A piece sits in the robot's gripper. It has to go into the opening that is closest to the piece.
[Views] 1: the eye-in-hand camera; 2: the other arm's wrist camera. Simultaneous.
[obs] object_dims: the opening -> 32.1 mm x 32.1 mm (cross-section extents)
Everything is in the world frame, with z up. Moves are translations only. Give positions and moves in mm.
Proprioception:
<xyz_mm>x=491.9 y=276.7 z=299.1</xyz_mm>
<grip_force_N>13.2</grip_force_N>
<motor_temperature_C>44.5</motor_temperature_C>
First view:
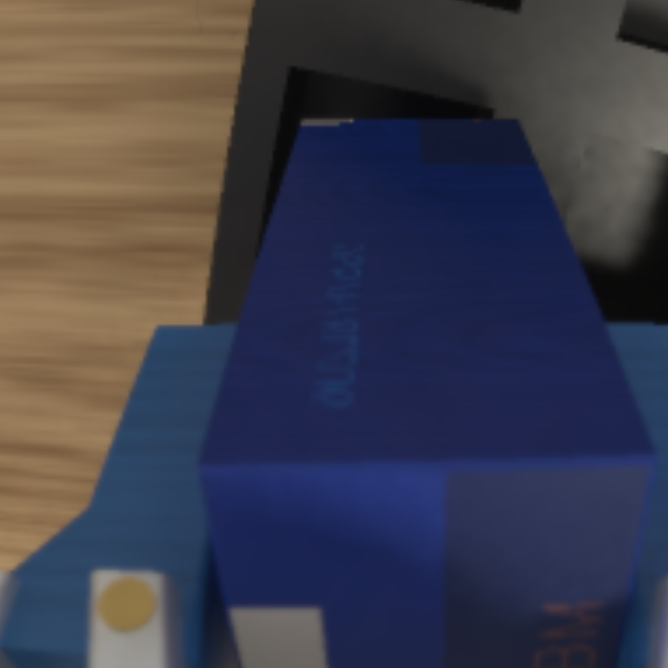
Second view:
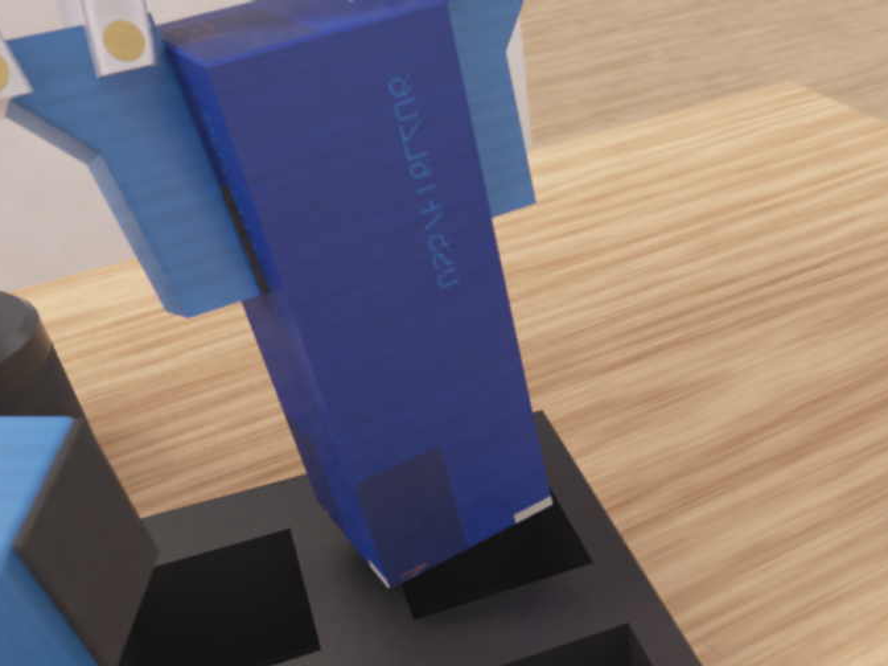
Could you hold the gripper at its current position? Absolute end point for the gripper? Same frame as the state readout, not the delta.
x=491.9 y=276.7 z=299.1
